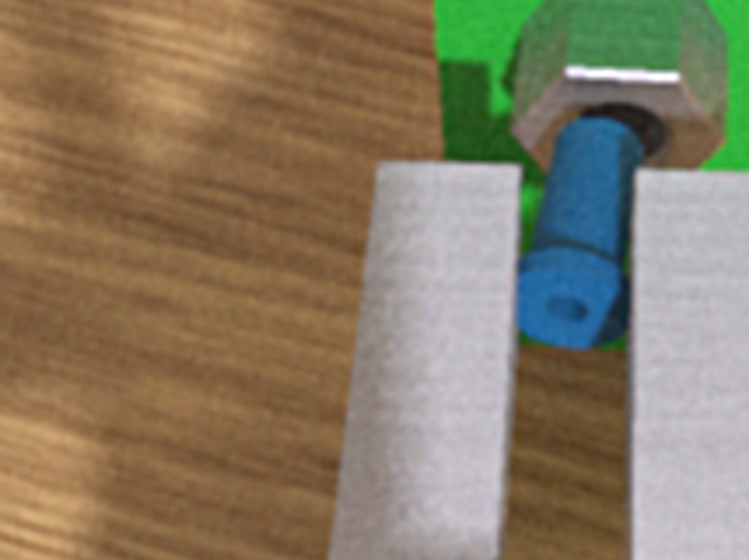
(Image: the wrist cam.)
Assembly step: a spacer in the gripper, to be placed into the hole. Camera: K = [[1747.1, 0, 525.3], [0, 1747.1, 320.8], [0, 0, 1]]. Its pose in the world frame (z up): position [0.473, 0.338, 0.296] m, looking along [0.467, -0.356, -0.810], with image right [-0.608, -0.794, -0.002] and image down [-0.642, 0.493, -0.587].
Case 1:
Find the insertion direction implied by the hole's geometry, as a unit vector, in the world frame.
[0.74, -0.67, 0.00]
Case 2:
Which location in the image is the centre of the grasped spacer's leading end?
[599, 149]
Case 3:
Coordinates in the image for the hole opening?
[618, 140]
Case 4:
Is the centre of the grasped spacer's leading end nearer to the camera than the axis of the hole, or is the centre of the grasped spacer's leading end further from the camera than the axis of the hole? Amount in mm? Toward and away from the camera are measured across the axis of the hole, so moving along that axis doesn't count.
Nearer, 3 mm
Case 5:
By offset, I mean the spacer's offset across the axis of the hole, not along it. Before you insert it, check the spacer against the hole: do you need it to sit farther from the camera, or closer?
Farther
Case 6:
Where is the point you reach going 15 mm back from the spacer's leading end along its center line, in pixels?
[571, 289]
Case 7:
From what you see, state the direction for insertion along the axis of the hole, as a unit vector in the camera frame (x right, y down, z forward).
[0.08, -0.81, 0.58]
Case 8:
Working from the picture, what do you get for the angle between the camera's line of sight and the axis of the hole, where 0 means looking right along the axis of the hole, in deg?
48°
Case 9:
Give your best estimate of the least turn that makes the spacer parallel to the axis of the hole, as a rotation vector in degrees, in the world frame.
[0, 0, 5]
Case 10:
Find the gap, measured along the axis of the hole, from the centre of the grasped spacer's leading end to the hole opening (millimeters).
4 mm
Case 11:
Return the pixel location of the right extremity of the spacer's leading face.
[644, 155]
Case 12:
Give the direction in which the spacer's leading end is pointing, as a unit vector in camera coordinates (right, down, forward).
[0.17, -0.80, 0.57]
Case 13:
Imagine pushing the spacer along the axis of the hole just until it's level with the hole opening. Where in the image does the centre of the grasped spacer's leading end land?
[601, 115]
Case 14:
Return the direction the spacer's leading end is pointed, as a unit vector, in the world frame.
[0.68, -0.73, 0.01]
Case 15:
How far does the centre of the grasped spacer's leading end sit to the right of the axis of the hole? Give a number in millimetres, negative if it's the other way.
-2
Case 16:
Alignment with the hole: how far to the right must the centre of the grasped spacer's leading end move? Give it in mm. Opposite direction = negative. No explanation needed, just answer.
2
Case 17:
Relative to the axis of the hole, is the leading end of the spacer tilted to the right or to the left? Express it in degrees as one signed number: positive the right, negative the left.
5
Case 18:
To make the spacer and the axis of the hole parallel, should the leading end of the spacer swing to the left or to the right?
Left
